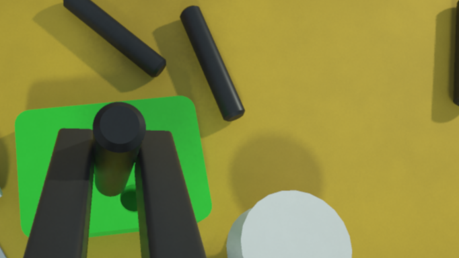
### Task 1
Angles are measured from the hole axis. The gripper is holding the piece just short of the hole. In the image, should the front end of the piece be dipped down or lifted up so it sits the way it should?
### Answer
down
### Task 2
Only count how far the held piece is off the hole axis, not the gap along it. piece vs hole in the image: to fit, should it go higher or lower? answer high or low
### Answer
high
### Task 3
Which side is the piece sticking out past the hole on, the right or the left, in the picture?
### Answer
left
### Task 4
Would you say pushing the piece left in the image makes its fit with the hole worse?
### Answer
Yes
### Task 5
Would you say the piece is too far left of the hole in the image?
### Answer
Yes
